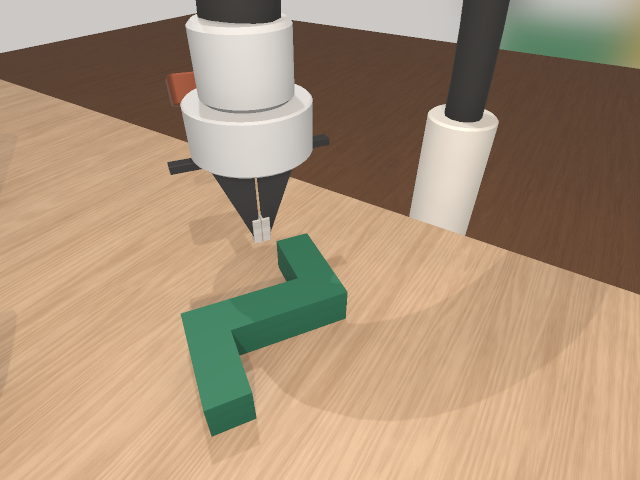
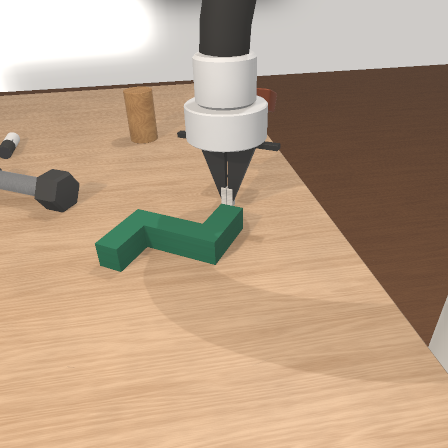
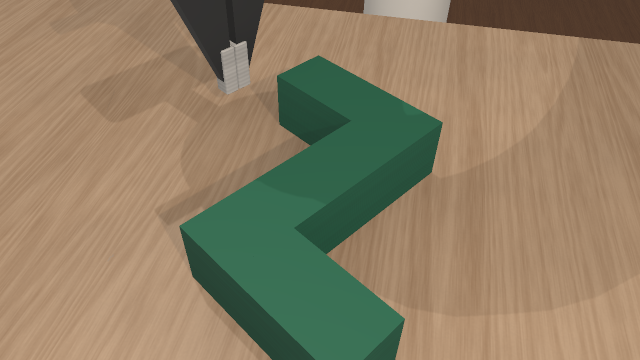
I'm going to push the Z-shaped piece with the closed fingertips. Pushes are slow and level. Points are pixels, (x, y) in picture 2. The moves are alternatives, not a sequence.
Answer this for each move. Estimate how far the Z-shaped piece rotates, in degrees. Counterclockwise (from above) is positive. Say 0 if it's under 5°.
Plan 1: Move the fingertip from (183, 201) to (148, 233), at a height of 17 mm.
21
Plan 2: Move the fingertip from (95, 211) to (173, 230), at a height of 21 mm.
0
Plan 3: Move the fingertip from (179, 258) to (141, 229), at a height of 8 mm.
-21
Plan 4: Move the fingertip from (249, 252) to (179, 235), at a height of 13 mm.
0
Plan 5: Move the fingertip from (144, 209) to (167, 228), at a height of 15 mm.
8
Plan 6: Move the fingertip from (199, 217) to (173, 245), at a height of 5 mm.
0
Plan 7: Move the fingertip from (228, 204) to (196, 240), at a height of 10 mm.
-22
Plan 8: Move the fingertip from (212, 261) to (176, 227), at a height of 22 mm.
10
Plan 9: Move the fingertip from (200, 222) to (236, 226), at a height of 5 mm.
-18
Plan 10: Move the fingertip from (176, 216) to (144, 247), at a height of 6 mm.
26
